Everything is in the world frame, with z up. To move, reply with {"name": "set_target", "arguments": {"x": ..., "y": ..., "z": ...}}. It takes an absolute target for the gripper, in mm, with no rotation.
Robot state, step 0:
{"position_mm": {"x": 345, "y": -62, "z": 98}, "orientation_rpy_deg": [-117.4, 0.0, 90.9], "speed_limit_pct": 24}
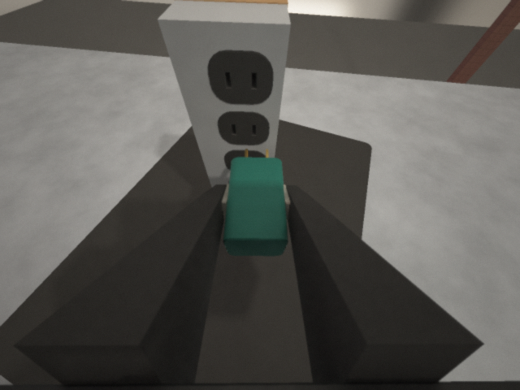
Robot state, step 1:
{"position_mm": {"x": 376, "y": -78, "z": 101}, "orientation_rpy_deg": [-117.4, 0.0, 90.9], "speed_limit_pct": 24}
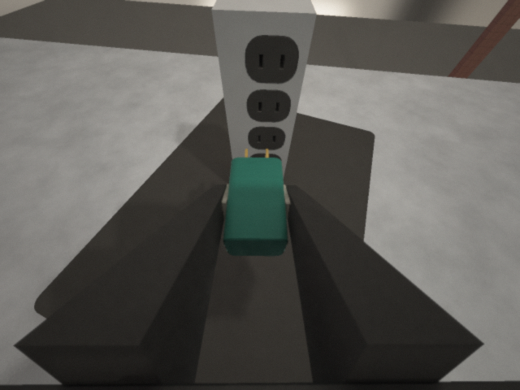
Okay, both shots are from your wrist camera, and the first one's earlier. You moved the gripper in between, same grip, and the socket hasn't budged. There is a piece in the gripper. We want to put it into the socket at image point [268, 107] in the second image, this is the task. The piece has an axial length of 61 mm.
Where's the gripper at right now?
{"x": 376, "y": -78, "z": 101}
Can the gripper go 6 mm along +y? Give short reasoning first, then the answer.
Now at {"x": 376, "y": -78, "z": 101}
Move by {"x": 0, "y": 6, "z": 0}
x: 376 + 0 = 376
y: -78 + 6 = -72
z: 101 + 0 = 101
Answer: {"name": "set_target", "arguments": {"x": 376, "y": -72, "z": 101}}
